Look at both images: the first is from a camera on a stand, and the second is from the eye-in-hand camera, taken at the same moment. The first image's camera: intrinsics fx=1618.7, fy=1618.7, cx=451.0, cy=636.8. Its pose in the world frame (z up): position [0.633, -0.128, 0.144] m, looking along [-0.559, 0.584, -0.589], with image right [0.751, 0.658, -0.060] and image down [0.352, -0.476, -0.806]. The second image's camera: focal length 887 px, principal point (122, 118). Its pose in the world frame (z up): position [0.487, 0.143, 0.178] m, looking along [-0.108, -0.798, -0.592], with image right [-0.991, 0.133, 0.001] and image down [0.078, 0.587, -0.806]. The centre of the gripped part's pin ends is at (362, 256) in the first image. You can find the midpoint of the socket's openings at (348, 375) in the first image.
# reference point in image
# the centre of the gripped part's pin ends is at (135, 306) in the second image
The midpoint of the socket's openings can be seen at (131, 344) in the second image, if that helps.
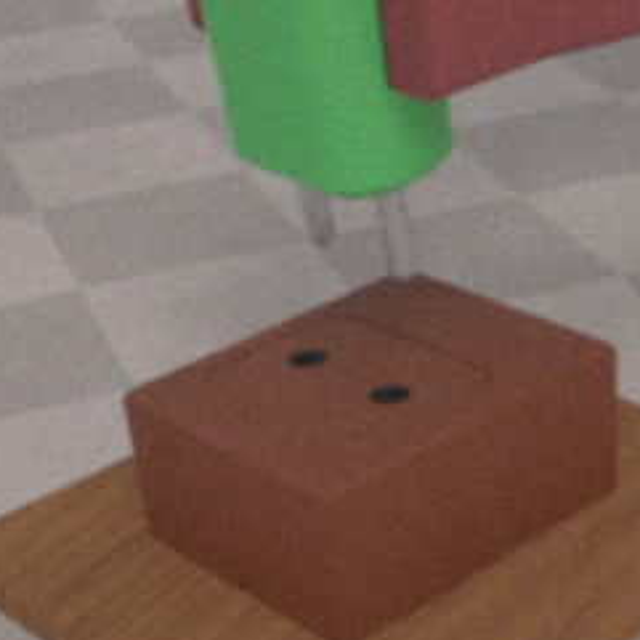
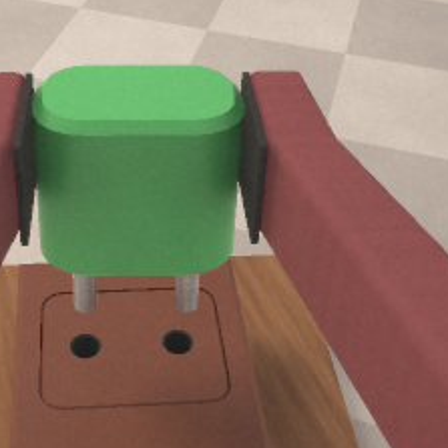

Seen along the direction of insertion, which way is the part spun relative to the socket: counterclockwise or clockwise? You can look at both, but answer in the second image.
It's spun clockwise.
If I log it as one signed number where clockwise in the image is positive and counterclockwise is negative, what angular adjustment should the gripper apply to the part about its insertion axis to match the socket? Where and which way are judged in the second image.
-3°
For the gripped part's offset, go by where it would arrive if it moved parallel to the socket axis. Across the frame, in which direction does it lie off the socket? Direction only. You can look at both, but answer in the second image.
right
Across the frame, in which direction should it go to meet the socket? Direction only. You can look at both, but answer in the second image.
left
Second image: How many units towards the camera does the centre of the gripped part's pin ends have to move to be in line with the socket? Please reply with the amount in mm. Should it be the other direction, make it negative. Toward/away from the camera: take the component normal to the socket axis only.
-5.3
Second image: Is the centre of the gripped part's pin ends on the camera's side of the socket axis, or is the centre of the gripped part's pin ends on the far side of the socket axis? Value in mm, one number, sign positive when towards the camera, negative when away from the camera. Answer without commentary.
5.3
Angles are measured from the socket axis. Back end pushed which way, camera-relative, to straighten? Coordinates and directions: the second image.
Toward the camera.
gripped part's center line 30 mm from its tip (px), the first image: (325, 56)
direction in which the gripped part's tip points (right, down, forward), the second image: [0.00, 0.86, 0.51]
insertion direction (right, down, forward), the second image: [0.00, 0.81, 0.59]
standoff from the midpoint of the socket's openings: 17.4 mm
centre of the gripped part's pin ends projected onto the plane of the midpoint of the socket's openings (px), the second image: (134, 365)
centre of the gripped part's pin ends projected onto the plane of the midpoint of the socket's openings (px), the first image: (372, 362)
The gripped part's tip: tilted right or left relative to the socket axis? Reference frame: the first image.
right
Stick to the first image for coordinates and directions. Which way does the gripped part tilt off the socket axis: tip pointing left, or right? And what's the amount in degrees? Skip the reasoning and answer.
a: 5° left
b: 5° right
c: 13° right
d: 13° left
b
